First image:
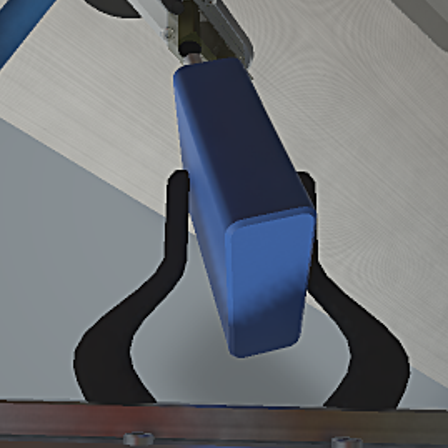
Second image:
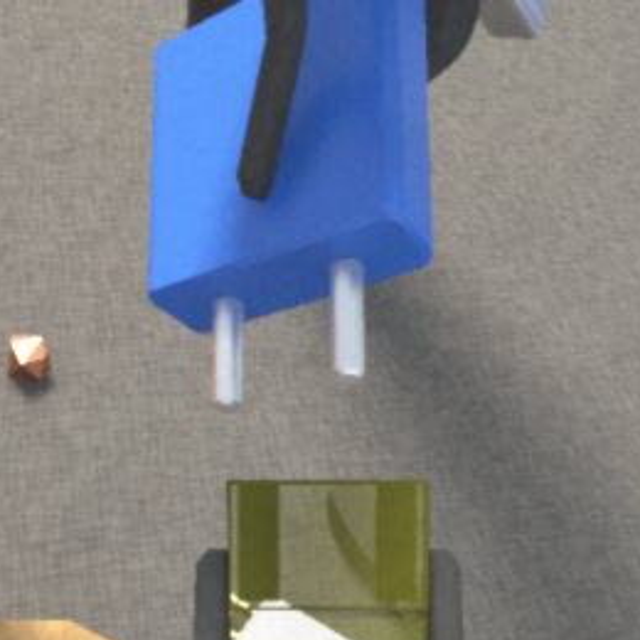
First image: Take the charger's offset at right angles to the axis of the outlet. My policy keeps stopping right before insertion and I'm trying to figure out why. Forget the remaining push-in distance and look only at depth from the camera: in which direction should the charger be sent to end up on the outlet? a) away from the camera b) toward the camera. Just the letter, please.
a
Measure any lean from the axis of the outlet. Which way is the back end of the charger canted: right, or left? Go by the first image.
It's canted right.
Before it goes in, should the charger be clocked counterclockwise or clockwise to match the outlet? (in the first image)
counterclockwise
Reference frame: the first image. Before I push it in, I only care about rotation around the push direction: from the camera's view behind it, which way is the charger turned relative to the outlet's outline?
Clockwise
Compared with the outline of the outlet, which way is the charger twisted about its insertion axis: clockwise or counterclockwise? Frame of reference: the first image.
It's twisted clockwise.
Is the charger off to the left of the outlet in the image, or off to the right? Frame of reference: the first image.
It's off to the left.
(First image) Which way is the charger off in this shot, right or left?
It's off to the left.
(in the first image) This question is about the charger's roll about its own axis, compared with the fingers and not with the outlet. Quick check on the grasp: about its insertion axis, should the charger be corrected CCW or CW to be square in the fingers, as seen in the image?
CW
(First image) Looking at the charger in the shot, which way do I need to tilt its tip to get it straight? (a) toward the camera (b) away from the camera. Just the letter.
a
